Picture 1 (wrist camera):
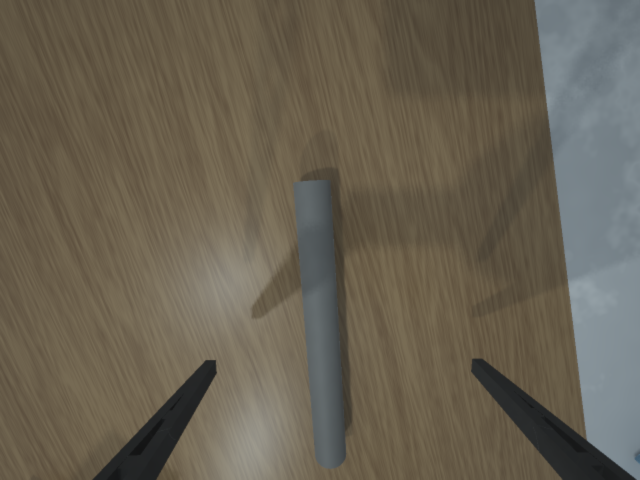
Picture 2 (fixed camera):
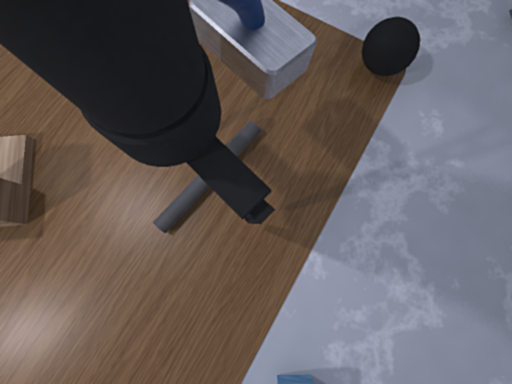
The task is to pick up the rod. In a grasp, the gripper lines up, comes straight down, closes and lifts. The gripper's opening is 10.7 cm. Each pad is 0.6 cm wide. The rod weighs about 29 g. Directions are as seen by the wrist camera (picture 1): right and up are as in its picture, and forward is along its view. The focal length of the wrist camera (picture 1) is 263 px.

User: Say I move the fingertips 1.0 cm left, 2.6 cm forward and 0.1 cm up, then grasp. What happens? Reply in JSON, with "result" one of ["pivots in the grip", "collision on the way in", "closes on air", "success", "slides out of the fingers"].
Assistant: {"result": "success"}

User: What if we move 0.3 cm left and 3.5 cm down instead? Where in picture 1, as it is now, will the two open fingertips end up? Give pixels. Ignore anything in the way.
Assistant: [209, 449] and [465, 447]

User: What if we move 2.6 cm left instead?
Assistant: [154, 366] and [410, 365]

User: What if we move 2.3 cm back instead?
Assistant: [188, 400] and [512, 398]

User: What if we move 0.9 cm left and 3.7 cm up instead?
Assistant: [195, 277] and [449, 275]

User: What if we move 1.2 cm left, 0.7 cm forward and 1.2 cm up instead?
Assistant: [195, 333] and [436, 331]
